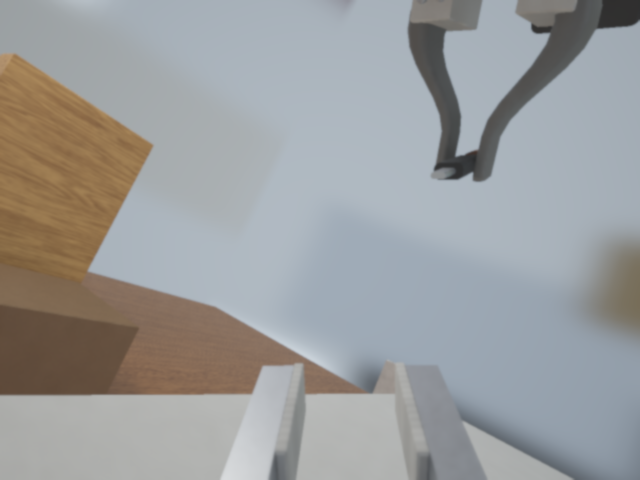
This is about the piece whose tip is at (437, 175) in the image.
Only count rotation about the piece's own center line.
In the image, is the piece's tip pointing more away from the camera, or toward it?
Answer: Toward
